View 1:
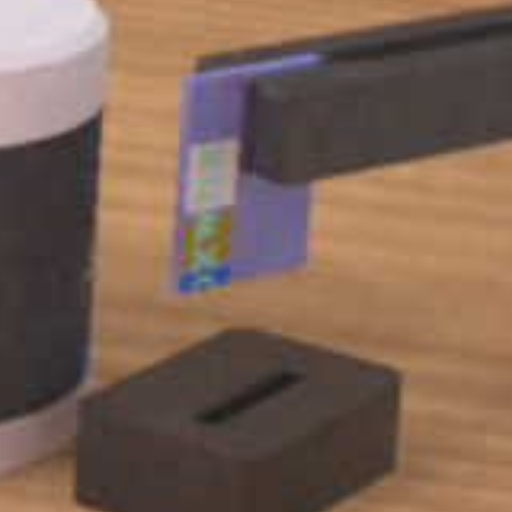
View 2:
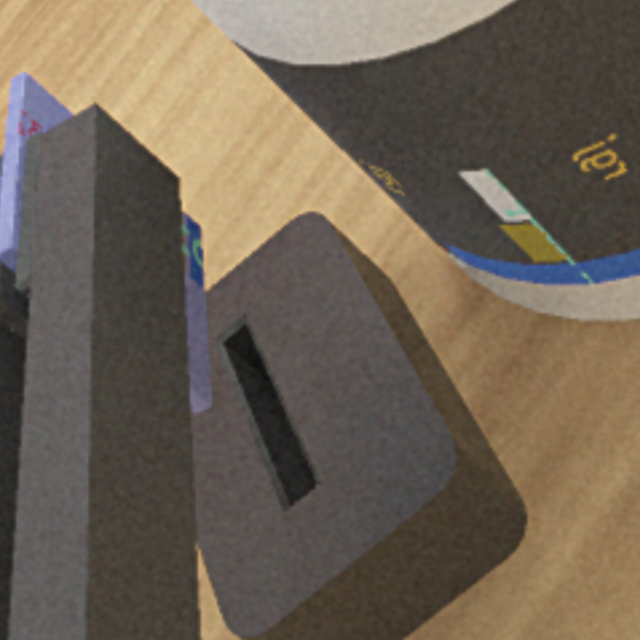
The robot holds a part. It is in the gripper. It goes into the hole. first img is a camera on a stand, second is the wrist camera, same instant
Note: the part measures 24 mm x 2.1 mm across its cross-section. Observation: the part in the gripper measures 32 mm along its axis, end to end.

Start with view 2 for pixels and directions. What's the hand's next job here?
Twist the part 17° counterclockwise, as seen from its back end. Shift the part 3.3 mm toward the bottom of the picture and 1.5 mm to the far side. Then guide it straight in.
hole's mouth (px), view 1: x=251, y=394
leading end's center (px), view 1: x=238, y=278
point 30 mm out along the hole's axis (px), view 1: x=264, y=198
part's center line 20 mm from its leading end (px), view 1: x=247, y=147
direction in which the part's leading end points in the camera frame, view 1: [-0.07, 0.97, 0.24]
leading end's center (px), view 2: x=199, y=315
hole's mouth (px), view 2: x=263, y=406
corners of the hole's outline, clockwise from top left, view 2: x=219, y=339, x=242, y=320, x=314, y=482, x=286, y=504
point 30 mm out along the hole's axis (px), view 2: x=100, y=273
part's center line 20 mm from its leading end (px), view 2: x=85, y=219
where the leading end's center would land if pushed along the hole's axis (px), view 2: x=287, y=388
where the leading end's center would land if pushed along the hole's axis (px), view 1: x=231, y=388
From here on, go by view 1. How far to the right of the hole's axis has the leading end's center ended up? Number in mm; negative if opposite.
-2.9
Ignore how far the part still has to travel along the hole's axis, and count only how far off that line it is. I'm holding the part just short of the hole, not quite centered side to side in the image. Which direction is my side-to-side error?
Leftward.
